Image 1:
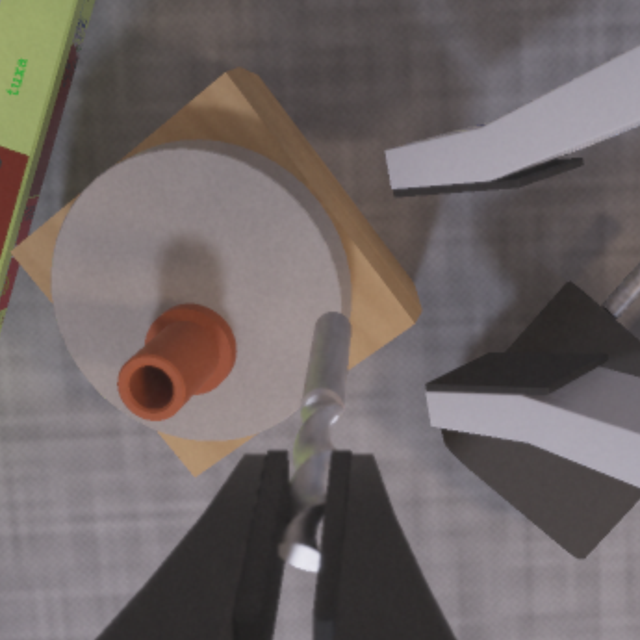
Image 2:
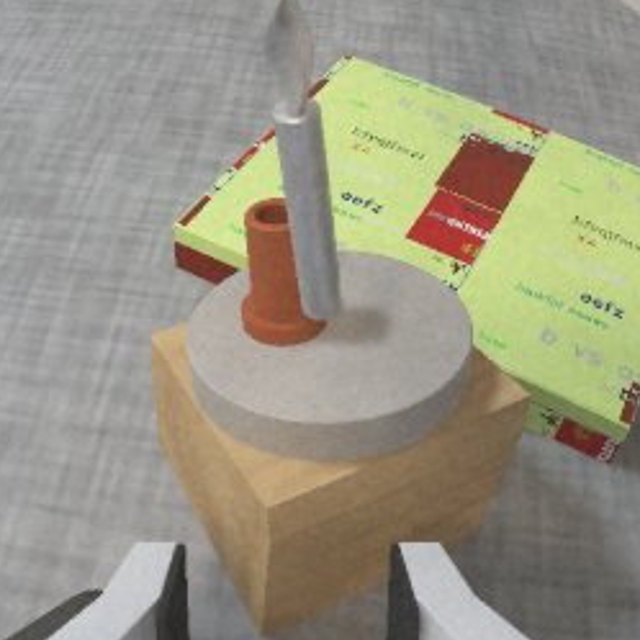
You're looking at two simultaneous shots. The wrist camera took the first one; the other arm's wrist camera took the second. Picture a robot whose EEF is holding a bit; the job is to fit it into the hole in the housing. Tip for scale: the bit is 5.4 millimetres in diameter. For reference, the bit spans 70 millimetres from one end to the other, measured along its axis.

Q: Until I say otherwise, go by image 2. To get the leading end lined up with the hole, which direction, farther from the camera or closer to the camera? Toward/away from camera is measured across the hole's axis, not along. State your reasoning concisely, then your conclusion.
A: Image 2: leading end at [323, 308], hole at [277, 212]
Image 1: leading end at [333, 328], hole at [150, 388]
Let g be the gap along the axis, d the offset away from image 2's camera, and s the offset to the right in image 2
s ≈ 5.9 mm
In image 2 it looks -13.0 mm out along the axis: 0.87 g + 0.49 d - 0.01 s = -13.0
In image 1 it looks 11.9 mm across the axis (down is positive): -0.54 d - 0.84 s = 11.9
Solving: g = 2.7 mm, d = -31.2 mm
Answer: Farther

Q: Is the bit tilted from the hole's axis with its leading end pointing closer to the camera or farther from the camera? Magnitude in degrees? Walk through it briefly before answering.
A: If it were straight, the bit would be seen about 55° from end-on
It's seen about 45° from end-on
Its rear end leans 55 - 45 = 10° closer to the camera, so its leading end points farther from the camera
Answer: 10° farther
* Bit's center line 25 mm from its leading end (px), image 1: [324, 391]
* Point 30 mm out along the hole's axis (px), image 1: [74, 461]
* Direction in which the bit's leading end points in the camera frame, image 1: [0.00, -0.42, 0.91]
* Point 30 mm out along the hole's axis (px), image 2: [265, 35]
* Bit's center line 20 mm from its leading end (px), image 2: [306, 187]
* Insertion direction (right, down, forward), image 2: [0.05, 0.78, 0.62]
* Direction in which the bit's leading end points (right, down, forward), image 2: [0.12, 0.66, 0.74]
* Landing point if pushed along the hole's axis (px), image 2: [323, 324]
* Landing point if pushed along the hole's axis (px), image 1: [337, 323]
